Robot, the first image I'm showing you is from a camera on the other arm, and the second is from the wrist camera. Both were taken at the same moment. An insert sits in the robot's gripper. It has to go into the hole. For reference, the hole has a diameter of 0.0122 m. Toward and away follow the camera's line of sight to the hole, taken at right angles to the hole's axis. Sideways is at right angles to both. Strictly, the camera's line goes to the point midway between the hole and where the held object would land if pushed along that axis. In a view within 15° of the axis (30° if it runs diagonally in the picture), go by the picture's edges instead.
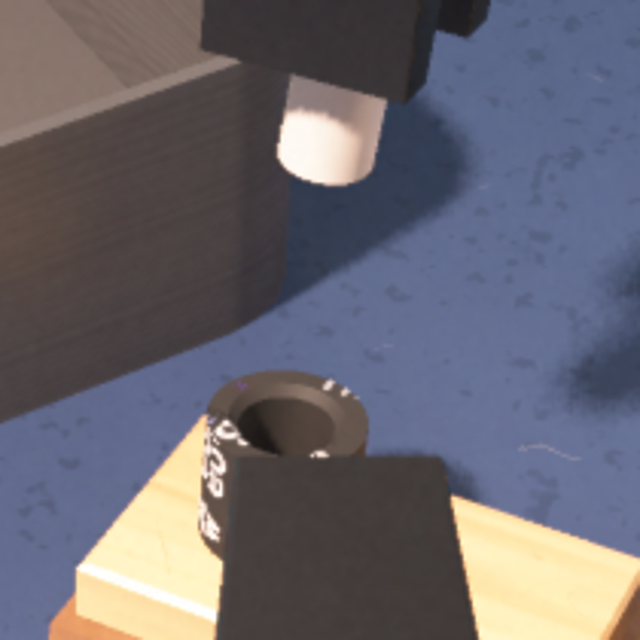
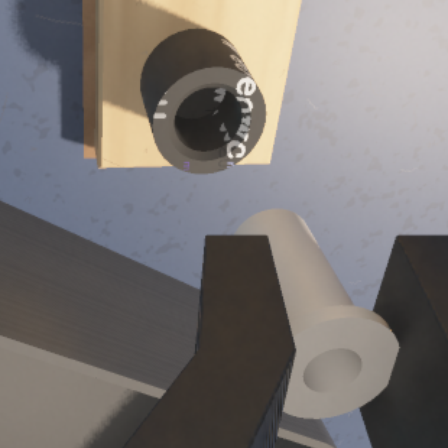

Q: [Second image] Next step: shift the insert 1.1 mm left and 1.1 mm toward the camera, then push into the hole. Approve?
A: No. That move goes the wrong way. Tilt the insert's rear end 3.9° away from the camera, pivoting on its tip. Shift the insert 1.1 mm left and 1.1 mm away from the camera. Then slide it straight in.
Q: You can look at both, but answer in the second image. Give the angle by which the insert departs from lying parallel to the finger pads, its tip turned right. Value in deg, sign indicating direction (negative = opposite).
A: -6.2
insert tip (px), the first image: [325, 157]
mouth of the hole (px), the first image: [287, 419]
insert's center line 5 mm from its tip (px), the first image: [333, 118]
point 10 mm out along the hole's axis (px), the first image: [294, 352]
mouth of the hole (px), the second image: [209, 123]
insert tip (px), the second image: [269, 243]
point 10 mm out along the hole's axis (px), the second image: [221, 151]
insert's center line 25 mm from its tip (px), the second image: [331, 369]
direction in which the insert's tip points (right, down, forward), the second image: [-0.11, -0.62, 0.78]
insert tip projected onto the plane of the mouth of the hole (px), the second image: [213, 115]
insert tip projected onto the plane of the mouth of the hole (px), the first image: [296, 424]
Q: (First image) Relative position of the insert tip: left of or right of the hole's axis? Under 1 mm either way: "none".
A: right
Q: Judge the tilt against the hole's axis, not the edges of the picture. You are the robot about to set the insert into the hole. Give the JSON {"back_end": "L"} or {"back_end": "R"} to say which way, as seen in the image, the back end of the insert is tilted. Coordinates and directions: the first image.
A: {"back_end": "R"}
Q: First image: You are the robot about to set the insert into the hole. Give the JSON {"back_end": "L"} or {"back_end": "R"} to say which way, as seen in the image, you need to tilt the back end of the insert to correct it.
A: {"back_end": "L"}
